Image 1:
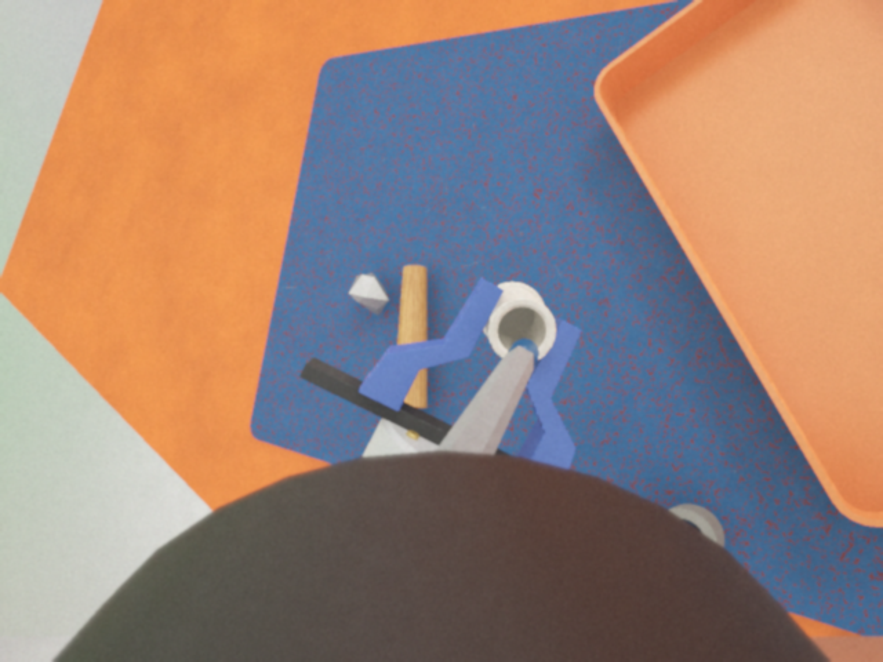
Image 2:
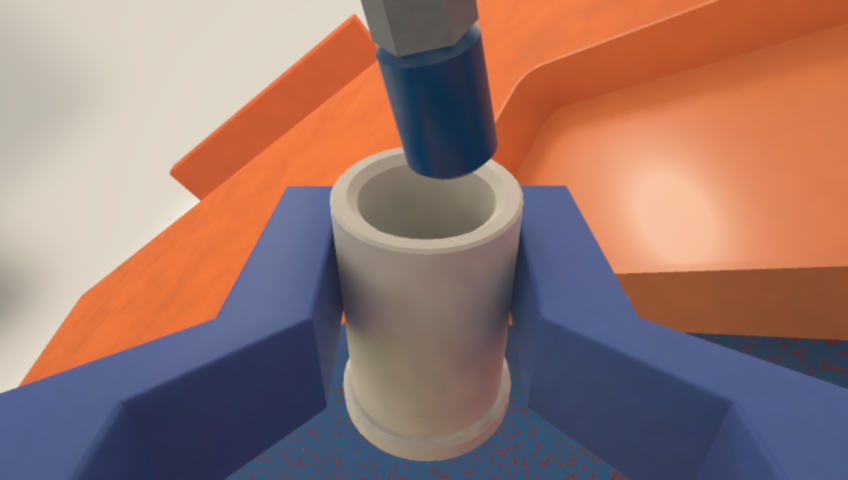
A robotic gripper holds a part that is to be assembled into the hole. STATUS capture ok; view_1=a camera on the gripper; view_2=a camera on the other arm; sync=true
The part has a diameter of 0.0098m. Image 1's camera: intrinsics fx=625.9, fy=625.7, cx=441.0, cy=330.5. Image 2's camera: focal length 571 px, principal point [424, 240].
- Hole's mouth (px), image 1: [522, 331]
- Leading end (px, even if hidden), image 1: [525, 352]
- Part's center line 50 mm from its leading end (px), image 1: [503, 389]
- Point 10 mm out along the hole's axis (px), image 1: [525, 337]
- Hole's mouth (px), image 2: [426, 190]
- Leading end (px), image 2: [453, 156]
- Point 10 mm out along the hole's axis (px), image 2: [426, 114]
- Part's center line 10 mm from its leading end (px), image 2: [434, 71]
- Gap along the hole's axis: 7.5 mm
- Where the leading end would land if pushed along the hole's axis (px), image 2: [451, 214]
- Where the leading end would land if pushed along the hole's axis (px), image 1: [522, 347]

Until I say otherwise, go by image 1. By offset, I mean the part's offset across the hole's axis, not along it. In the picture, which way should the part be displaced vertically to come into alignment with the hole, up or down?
Up

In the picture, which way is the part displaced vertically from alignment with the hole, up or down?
Down

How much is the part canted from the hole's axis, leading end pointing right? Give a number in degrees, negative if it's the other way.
13

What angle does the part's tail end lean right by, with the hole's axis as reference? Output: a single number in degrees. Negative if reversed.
-13

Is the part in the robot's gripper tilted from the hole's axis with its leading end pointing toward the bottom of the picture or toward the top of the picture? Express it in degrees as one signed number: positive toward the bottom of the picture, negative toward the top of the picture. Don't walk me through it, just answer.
1

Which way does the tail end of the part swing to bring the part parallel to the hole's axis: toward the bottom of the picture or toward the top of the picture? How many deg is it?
Down, 1 degree

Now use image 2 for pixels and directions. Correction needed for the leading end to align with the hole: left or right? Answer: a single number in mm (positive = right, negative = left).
-3.0

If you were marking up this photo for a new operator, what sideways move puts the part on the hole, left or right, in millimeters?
Left, 3.0 mm
